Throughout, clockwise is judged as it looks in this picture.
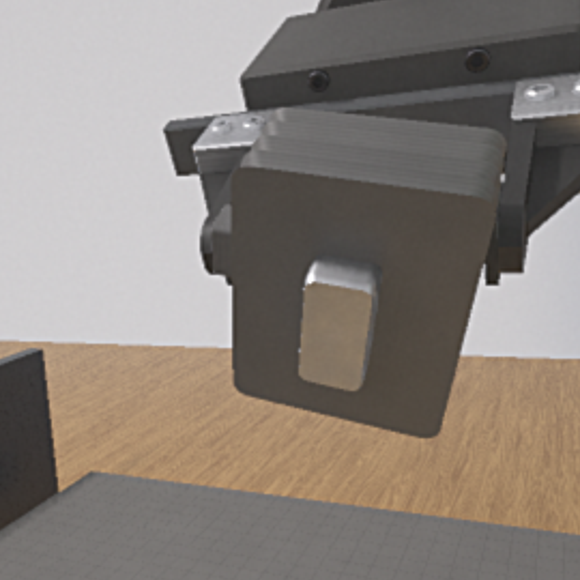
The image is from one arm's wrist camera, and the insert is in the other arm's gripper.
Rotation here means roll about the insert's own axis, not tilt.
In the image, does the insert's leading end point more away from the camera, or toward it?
Toward
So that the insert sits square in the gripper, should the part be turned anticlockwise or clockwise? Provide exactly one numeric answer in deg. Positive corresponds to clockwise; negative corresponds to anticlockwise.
-13.1
